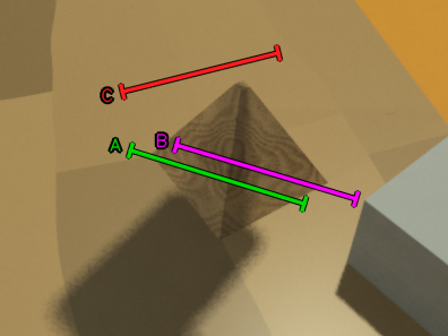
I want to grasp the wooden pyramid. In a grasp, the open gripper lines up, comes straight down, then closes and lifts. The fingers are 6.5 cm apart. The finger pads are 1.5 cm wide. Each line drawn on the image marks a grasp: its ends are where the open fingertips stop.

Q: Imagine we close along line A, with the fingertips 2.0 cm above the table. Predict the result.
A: It slips out of the fingers as they lift.
